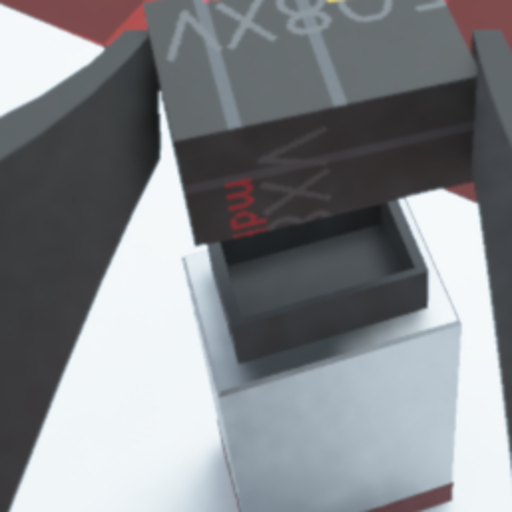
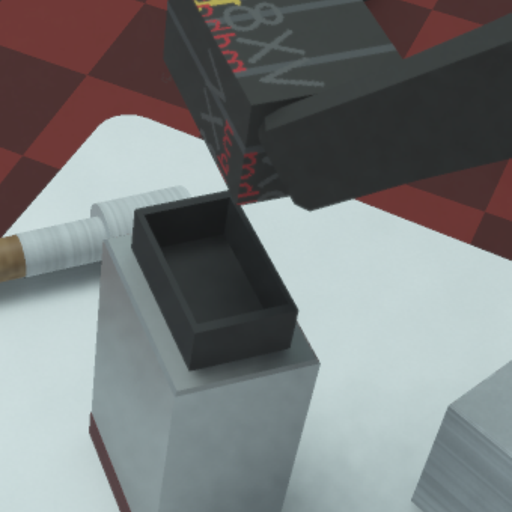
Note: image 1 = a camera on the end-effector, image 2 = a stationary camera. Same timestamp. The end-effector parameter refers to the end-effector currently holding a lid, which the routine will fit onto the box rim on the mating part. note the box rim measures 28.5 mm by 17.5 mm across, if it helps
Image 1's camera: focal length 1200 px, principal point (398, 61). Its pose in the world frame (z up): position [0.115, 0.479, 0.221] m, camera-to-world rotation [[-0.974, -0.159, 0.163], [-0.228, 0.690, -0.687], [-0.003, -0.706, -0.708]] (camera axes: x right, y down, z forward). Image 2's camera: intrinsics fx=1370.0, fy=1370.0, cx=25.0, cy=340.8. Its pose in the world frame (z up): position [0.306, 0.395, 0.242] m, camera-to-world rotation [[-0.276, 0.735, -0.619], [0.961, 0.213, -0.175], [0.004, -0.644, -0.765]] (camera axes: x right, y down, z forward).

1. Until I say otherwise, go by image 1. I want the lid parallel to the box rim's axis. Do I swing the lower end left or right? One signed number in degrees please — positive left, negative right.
0

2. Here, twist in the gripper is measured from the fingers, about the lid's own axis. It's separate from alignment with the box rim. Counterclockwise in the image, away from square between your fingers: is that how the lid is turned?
Yes

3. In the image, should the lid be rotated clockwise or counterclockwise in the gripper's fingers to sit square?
clockwise

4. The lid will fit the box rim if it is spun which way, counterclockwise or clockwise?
counterclockwise

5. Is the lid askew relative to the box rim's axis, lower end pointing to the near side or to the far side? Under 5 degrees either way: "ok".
ok

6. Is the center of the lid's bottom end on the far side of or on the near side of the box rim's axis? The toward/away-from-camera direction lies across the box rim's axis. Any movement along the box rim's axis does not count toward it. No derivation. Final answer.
near side

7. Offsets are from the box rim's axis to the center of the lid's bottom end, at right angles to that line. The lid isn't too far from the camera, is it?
No, it isn't.

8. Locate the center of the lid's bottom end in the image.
(314, 146)

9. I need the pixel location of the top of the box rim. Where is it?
(314, 249)

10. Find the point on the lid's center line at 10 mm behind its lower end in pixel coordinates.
(310, 89)

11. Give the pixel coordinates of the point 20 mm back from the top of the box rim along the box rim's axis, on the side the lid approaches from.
(306, 158)

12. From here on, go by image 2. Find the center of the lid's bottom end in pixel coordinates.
(270, 117)

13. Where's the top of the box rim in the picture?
(214, 258)

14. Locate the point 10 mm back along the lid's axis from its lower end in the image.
(279, 62)

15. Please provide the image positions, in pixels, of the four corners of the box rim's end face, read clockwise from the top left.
(134, 209), (231, 189), (299, 310), (194, 333)

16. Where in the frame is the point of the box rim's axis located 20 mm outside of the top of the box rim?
(228, 166)

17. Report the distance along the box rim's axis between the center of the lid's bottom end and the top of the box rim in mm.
28.5 mm

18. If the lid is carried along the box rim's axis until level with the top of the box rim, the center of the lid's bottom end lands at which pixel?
(245, 251)

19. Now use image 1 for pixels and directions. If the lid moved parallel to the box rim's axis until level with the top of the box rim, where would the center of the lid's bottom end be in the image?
(325, 280)

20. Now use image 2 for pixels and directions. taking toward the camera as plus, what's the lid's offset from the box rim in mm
-2.6 mm
